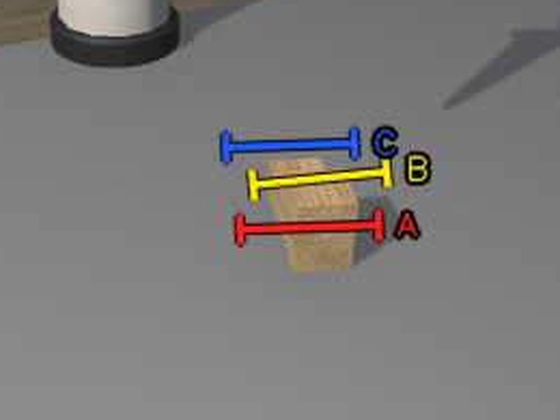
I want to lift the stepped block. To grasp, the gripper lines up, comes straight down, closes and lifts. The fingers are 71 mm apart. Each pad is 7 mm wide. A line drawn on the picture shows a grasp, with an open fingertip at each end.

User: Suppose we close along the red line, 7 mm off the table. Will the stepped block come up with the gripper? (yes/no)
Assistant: yes
